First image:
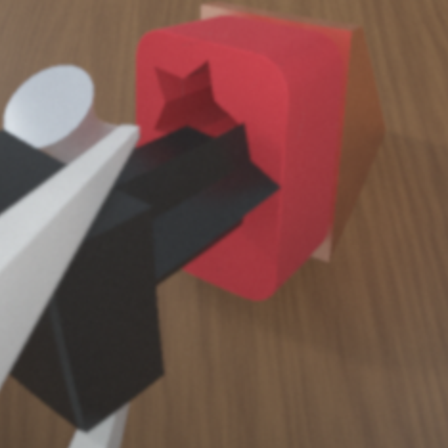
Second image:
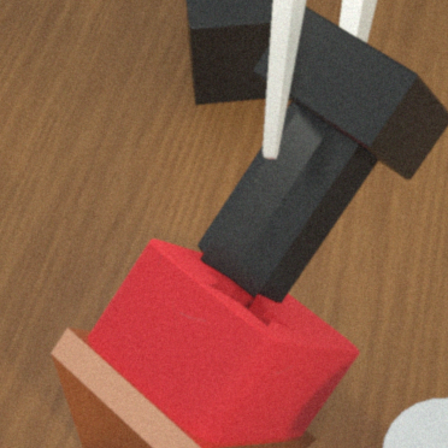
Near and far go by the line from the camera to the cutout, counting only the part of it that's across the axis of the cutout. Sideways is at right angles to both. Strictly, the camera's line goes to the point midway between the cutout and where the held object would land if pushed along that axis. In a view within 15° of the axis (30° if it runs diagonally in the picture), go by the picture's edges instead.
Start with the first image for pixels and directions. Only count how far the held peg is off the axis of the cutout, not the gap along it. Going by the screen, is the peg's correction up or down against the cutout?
The correction is up on the screen.

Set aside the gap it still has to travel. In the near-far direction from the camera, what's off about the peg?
It's too near the camera.
